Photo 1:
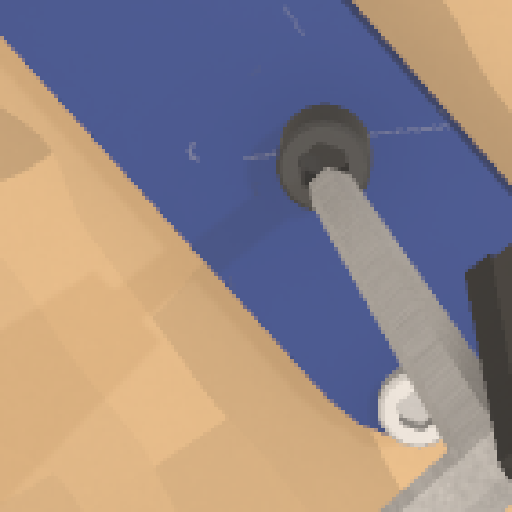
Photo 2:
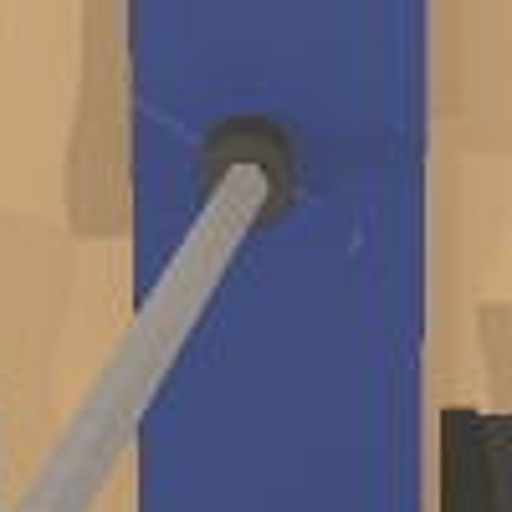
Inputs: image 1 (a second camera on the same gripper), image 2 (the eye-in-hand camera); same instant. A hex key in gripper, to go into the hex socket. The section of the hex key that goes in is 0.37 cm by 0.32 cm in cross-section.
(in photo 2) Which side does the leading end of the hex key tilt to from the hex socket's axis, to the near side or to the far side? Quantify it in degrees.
far side, 0.2 degrees
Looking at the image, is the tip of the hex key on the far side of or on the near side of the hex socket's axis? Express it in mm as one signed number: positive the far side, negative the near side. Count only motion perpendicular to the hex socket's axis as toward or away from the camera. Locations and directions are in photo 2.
-1.0
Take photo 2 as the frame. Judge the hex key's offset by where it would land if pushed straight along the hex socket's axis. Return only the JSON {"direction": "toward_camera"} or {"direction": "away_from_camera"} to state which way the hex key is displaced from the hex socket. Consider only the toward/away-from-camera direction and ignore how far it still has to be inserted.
{"direction": "toward_camera"}
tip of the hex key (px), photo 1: (331, 190)
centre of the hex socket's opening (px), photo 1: (323, 168)
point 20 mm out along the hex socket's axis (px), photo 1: (317, 252)
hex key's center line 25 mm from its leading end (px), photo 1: (378, 266)
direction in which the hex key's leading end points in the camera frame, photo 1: [-0.12, -0.11, 0.99]
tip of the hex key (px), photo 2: (245, 184)
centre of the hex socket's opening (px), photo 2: (246, 184)
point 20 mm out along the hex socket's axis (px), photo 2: (241, 285)
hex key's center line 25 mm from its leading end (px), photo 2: (170, 311)
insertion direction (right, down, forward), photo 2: [-0.01, -0.26, 0.97]
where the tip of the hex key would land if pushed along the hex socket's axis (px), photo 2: (246, 170)
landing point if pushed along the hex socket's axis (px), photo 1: (332, 178)
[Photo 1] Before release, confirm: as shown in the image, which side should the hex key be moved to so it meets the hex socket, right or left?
Left
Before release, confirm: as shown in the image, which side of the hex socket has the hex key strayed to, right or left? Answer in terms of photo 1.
Right
